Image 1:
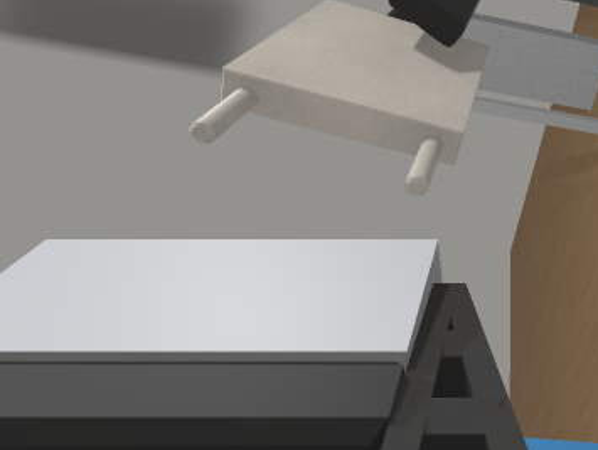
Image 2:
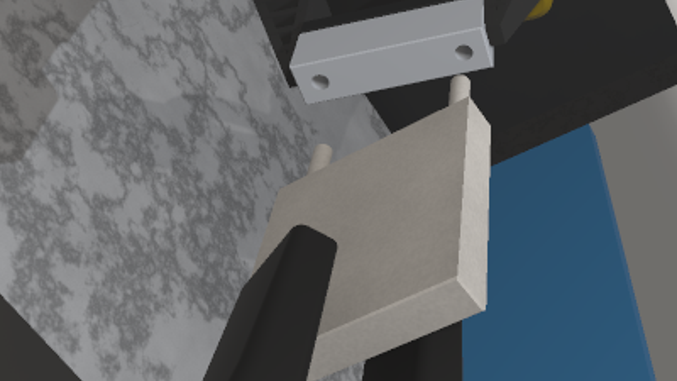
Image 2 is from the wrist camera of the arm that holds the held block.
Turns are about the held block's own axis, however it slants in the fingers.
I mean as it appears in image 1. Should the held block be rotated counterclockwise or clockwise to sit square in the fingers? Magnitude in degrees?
Clockwise, 22.9 deg
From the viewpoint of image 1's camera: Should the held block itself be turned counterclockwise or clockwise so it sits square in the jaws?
Clockwise
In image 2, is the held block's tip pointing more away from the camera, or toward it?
Away
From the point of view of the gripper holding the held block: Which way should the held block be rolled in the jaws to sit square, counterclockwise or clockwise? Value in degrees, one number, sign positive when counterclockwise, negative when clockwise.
+22.9
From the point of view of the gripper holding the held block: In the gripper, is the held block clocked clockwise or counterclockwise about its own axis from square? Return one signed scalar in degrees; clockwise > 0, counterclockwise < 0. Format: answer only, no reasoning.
+22.9
